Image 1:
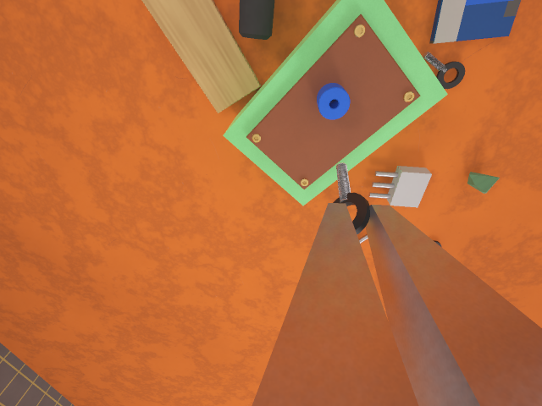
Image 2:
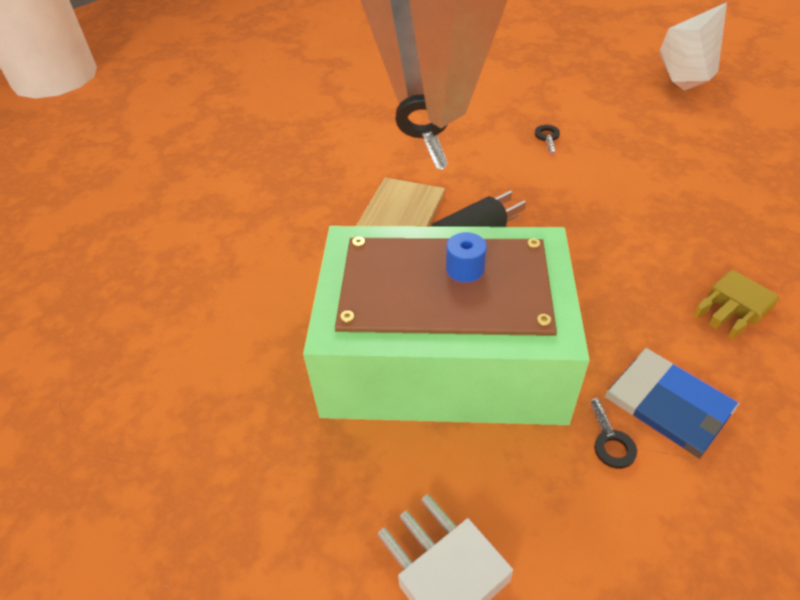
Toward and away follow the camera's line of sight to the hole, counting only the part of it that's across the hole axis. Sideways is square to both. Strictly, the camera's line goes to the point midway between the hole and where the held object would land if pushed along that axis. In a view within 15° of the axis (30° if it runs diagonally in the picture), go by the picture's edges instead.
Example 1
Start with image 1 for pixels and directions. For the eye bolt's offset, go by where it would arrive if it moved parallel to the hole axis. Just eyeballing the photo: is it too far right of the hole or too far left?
It's too far left.
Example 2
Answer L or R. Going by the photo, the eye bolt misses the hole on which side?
L
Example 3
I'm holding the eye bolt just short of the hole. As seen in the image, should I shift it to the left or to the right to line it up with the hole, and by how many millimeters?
To the right, 8 mm
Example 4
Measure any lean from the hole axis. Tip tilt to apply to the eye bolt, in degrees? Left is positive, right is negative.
+9°
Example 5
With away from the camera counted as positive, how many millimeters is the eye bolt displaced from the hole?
14 mm
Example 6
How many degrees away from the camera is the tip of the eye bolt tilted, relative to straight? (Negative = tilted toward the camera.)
-20°
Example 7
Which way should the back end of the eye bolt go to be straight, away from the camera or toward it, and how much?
Toward the camera, 20 degrees.
